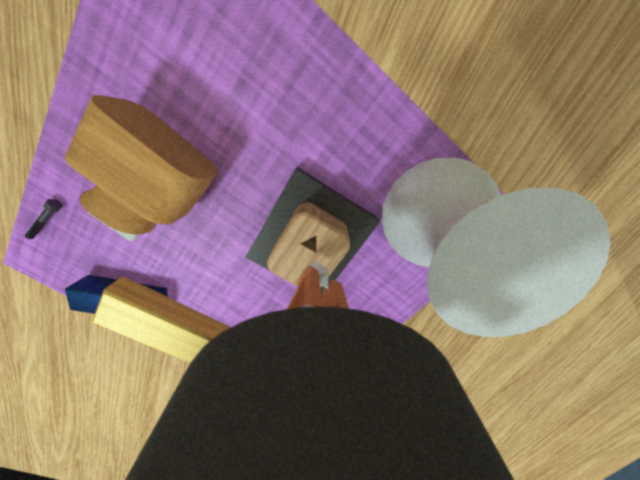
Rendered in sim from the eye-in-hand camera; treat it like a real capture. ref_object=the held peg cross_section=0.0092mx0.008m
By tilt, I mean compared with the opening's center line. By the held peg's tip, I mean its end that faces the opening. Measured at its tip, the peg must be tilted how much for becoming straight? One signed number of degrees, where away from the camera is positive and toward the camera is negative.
-22°

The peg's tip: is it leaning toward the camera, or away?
away

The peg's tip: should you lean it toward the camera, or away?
toward

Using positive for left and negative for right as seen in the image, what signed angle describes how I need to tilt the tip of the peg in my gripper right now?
-13°

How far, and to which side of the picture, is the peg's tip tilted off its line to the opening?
13° to the left

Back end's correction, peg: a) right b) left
b

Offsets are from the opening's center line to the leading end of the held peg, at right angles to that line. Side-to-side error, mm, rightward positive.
2 mm

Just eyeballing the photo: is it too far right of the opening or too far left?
It's too far right.

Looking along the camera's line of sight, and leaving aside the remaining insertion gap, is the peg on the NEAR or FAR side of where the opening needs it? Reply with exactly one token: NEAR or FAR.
FAR
